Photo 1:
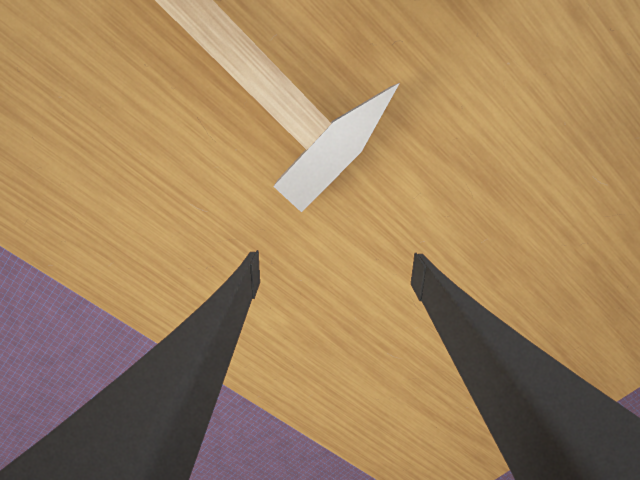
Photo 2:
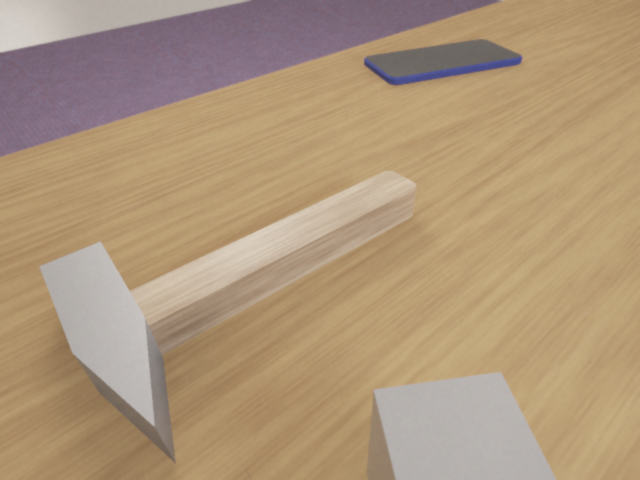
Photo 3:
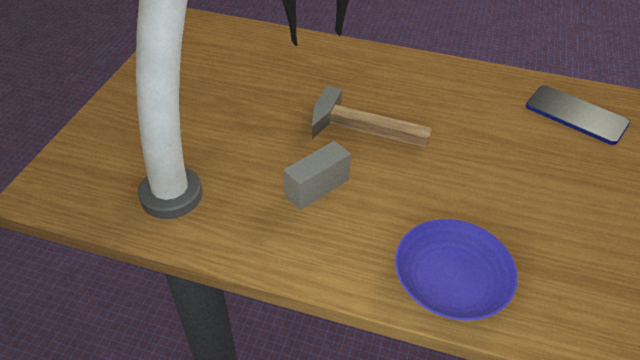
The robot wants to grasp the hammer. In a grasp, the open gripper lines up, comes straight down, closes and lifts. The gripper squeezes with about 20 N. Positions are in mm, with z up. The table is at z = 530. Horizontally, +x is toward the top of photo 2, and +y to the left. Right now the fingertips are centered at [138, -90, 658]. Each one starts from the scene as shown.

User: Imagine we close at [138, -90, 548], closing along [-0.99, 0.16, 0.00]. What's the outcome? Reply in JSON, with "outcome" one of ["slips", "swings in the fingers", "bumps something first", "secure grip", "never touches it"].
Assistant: {"outcome": "slips"}

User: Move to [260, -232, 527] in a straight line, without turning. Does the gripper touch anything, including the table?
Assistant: Yes.
